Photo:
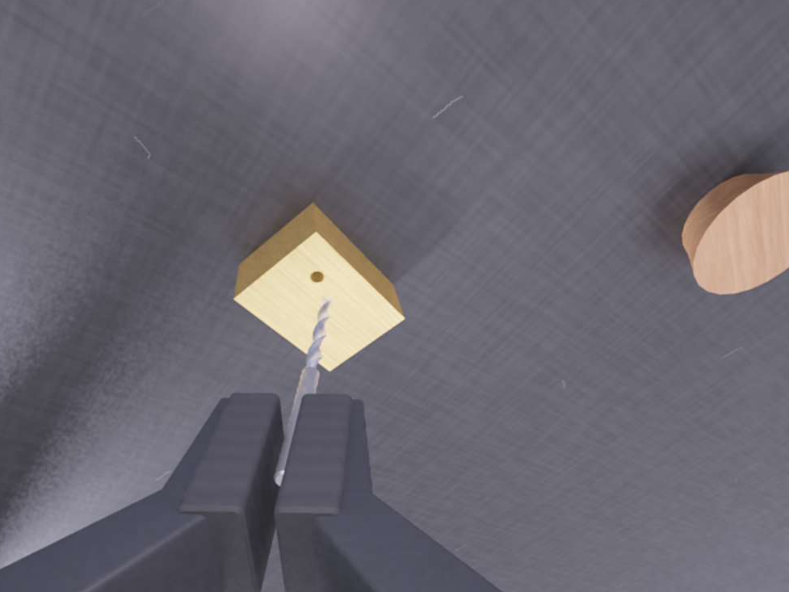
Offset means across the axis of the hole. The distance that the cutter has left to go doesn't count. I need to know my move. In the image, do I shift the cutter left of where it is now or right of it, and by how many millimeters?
Left of it, 2.5 mm

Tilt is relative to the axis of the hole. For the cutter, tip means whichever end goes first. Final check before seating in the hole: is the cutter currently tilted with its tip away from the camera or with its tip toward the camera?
It is tilted with its tip 9.5° away from the camera.

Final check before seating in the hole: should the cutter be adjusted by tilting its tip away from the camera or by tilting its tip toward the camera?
It should be adjusted by tilting its tip 9.5° toward the camera.

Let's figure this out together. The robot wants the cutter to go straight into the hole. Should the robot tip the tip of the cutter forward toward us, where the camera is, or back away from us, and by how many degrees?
Forward toward us, 9.5 degrees.

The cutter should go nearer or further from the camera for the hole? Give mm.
Nearer, 2.2 mm.

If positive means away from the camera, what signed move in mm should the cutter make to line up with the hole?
-2.2 mm

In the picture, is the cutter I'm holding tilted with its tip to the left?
No

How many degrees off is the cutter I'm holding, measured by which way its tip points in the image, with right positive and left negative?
9.5°

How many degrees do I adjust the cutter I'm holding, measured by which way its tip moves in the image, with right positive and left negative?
-9.5°
